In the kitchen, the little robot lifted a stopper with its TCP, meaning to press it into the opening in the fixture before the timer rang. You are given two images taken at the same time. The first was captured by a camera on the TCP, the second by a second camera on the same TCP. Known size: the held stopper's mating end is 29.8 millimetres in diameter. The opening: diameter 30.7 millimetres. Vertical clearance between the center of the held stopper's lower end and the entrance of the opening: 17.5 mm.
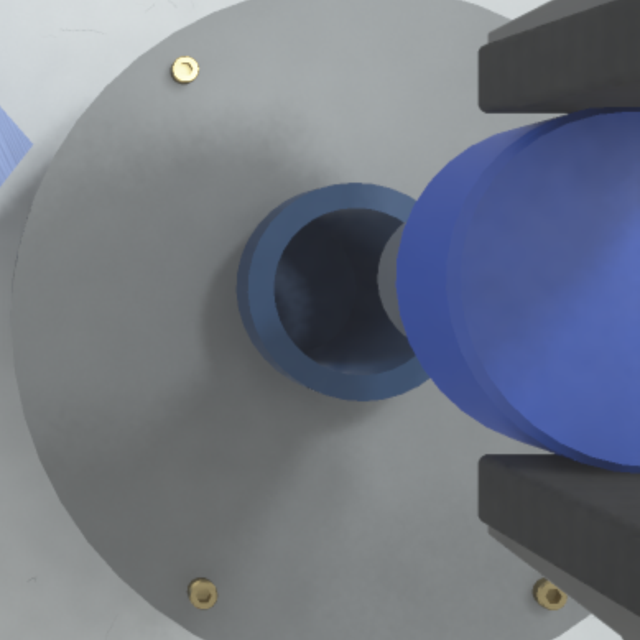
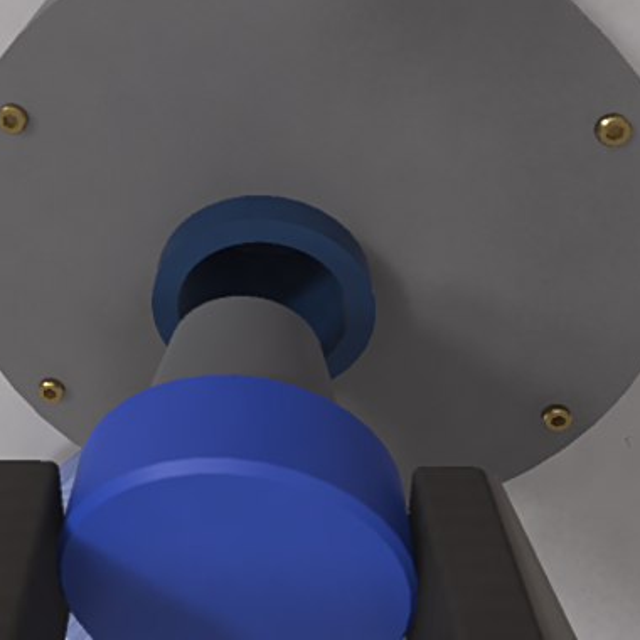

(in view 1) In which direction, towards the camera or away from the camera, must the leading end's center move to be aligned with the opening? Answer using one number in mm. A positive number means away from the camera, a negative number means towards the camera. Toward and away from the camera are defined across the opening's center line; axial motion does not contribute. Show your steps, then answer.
View 1: leading end at (453, 280), opening at (358, 290)
View 2: leading end at (245, 356), opening at (262, 311)
Let g be the gap along the axis, d the offset away from view 1's camera, and s the offset downward in view 1
s ≈ -2.5 mm
In view 1 it looks 13.4 mm out along the axis: 0.42 g + 0.91 d + 0.02 s = 13.4
In view 2 it looks 6.7 mm out along the axis: 0.67 g - 0.74 d + 0.03 s = 6.7
Solving: g = 17.5 mm, d = 6.7 mm
=> -6.7
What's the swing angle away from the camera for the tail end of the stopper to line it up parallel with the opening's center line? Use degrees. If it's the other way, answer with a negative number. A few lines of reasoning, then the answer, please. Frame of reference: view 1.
Leading end at (453, 280)
30 mm back along its center line: (601, 285)
If it were straight, that would be at (601, 285)
The difference has a component of 0.0 px towards the camera
At about 8.64 px/mm, that's 0.0 / 8.64 = 0.0 mm
Its tail end leans asin(0.0 / 30) = 0° that way
=> 0
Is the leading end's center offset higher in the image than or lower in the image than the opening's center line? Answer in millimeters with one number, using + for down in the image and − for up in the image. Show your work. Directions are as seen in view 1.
Leading end at (453, 280), opening at (358, 290)
Gap along the axis ≈ 17.5 mm
Pushed straight in, it lands at (396, 278)
Its miss has a component of 13.9 px up in the image
Scale that way ≈ 5.46 px/mm
Offset = 13.9 / 5.46 = 2.5 mm
=> -2.5
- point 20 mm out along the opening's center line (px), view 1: (418, 295)
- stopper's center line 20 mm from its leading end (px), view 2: (239, 472)
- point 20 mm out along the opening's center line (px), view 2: (259, 403)
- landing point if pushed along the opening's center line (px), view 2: (250, 280)
